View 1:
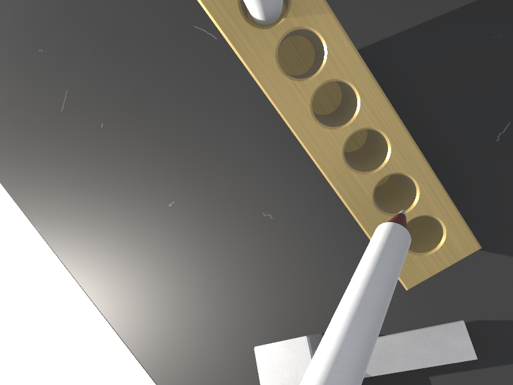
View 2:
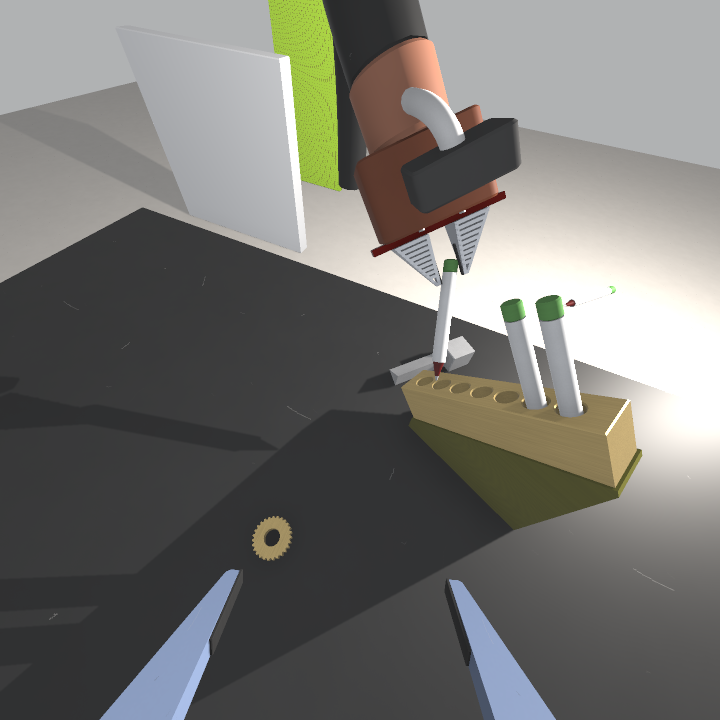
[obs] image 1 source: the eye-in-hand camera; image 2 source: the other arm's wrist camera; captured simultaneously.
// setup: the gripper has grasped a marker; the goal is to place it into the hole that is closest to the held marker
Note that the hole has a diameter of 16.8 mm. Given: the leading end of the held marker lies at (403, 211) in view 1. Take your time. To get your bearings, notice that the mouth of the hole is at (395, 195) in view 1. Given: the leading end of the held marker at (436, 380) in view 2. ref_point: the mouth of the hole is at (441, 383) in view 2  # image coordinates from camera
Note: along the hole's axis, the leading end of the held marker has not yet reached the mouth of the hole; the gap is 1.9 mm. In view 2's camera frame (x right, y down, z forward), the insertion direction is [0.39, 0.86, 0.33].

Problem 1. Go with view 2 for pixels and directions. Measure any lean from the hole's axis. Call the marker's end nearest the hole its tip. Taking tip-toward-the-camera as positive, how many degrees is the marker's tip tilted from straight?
14 degrees
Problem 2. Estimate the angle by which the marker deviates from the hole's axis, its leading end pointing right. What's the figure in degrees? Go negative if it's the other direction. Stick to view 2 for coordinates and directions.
-26
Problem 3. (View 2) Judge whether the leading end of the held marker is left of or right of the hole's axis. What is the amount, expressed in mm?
Left, 3 mm
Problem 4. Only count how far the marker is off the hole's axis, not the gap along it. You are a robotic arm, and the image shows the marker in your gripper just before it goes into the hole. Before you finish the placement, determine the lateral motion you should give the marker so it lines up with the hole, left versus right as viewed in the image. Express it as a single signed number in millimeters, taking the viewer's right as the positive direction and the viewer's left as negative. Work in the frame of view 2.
+3 mm
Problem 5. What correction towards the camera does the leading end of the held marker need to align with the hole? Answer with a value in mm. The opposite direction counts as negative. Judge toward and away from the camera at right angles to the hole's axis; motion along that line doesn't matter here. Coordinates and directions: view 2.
6
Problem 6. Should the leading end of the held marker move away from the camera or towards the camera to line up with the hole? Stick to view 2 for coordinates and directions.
Towards
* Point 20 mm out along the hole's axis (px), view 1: (412, 213)
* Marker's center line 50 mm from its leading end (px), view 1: (368, 293)
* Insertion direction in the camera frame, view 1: [0.04, -0.32, 0.95]
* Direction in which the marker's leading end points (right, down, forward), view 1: [0.48, -0.46, 0.74]
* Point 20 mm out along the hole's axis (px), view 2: (434, 365)
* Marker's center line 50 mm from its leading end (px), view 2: (442, 328)
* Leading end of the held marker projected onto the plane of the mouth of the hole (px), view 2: (436, 382)
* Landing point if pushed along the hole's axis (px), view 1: (402, 209)
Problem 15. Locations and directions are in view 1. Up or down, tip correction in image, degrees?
Down 11°
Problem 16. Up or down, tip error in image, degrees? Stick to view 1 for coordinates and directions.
Up 11°
